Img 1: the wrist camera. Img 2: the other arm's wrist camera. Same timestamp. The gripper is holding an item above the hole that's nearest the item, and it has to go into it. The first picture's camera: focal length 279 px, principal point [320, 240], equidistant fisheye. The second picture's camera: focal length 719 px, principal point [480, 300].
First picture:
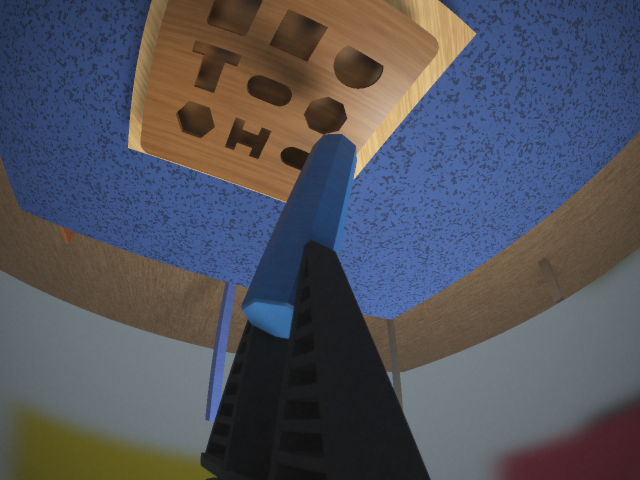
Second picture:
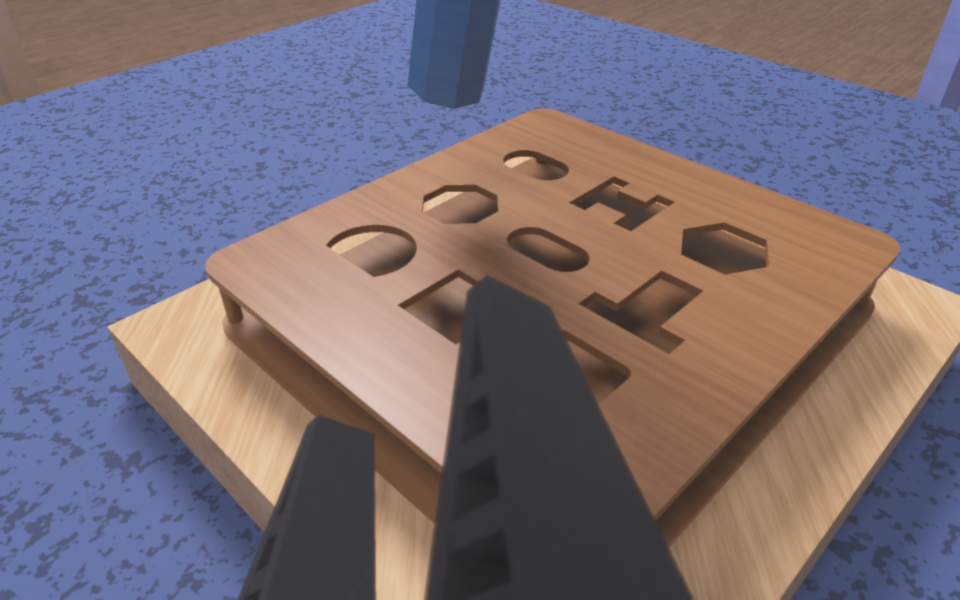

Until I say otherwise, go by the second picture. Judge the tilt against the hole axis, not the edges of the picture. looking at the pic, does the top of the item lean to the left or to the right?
right

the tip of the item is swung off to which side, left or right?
left

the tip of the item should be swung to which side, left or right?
right

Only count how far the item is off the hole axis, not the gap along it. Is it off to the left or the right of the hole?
left

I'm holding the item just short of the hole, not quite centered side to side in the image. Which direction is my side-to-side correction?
Rightward.

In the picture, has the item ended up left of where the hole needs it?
Yes

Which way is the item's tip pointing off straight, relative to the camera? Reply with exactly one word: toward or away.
away

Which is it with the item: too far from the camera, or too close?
Too far from the camera, 3.7 mm.
